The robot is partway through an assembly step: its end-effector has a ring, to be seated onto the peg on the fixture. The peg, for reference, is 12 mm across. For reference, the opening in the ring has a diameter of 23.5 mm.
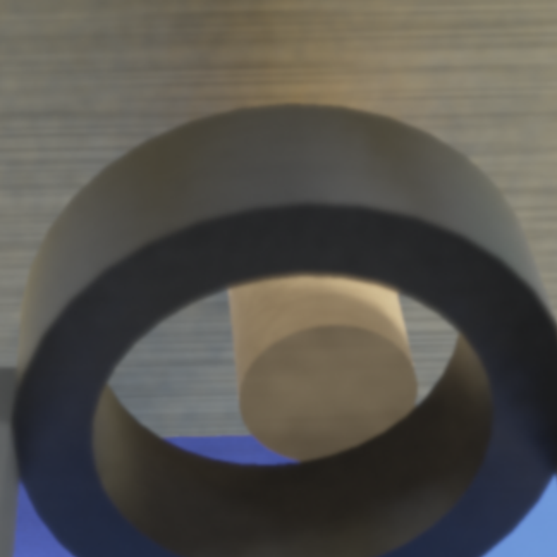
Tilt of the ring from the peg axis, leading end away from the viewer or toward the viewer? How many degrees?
1° toward
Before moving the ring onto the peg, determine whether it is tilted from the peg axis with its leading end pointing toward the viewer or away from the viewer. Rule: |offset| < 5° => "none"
none
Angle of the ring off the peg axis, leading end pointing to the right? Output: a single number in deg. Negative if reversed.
0
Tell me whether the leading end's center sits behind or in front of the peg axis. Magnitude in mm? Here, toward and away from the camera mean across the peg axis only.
6.5 mm in front
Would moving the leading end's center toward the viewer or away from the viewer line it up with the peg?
away
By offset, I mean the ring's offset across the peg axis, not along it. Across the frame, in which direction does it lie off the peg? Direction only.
left
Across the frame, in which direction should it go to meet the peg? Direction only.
right
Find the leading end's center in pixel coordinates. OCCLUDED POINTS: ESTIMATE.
[277, 330]
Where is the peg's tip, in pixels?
[327, 396]
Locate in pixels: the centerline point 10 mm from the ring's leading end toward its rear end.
[291, 433]
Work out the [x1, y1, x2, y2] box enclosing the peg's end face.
[239, 325, 417, 462]
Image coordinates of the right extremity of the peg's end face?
[417, 383]
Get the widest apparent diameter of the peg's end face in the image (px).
180
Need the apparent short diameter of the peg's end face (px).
136
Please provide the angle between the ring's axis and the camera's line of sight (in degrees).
38
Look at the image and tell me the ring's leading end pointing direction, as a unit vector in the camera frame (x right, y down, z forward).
[-0.02, -0.67, 0.75]
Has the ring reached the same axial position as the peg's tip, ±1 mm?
yes
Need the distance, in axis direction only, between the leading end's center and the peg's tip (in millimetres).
0.4
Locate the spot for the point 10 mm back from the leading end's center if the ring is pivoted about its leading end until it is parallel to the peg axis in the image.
[290, 431]
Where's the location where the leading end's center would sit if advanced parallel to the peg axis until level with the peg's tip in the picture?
[276, 326]
